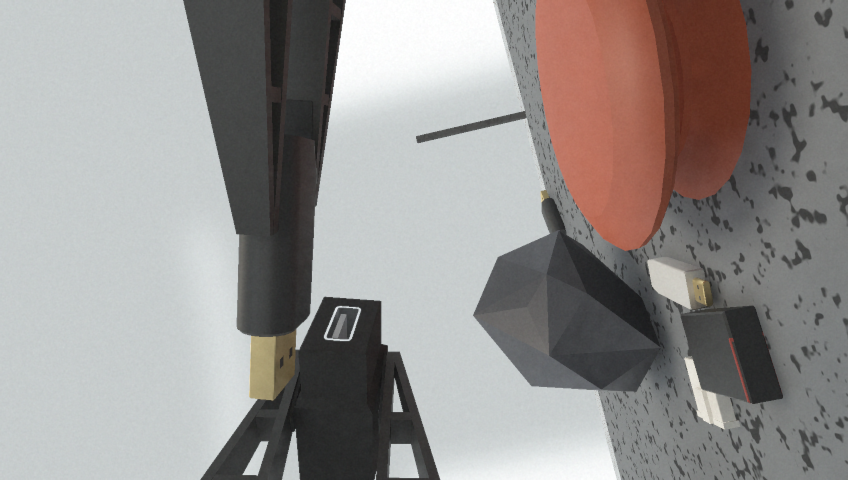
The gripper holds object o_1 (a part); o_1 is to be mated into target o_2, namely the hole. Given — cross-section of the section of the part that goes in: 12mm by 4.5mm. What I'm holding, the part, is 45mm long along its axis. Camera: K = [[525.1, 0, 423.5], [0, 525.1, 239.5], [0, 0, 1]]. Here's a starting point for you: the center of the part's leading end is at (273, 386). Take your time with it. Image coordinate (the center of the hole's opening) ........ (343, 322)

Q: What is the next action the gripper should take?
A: Tilt the part's tail end 5.8° left and 17.6° toward the camera, pivoting on its tip. Move the part 14.7 mm right and 23.3 mm away from the camera. Then guide it straight in.
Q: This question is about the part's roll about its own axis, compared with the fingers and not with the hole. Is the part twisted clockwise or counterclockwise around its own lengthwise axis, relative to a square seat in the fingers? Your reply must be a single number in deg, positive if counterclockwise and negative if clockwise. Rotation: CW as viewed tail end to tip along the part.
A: 0.0
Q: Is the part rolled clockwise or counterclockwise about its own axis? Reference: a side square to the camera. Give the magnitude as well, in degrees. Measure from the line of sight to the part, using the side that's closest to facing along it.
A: 18.2° clockwise
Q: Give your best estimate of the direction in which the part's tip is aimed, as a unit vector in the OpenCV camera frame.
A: [-0.07, 0.99, 0.12]
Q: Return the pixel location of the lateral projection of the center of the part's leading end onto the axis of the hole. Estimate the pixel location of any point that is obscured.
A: (342, 309)
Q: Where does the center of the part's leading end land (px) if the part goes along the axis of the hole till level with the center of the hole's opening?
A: (274, 401)
